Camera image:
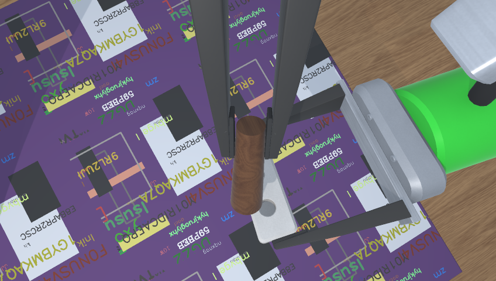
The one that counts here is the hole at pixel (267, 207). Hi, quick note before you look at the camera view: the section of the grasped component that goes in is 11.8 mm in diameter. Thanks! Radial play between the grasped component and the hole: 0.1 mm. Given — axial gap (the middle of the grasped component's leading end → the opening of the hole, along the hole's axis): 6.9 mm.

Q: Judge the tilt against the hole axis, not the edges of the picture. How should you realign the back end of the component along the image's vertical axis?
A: Tilt it down
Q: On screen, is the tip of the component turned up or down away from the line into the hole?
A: down
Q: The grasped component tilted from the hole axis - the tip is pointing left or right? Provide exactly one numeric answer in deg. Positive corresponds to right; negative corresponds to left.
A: -4
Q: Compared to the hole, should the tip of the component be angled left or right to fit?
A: Right.
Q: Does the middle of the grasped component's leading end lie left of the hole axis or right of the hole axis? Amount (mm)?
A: Left, 15 mm
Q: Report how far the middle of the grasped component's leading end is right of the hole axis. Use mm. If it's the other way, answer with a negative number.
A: -15
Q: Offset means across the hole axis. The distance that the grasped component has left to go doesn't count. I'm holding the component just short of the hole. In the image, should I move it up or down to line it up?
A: up
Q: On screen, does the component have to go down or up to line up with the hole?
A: Up
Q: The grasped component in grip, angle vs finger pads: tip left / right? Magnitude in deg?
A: Left, 1 degree
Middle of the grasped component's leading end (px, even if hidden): (246, 208)
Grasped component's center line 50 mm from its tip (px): (248, 162)
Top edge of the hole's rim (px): (267, 198)
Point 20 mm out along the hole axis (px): (268, 202)
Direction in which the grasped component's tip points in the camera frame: [-0.04, 0.69, 0.72]
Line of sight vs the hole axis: 9 degrees
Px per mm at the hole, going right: 1.4
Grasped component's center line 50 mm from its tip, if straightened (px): (241, 192)
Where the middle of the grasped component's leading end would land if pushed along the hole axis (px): (246, 210)
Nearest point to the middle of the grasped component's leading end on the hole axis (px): (267, 205)
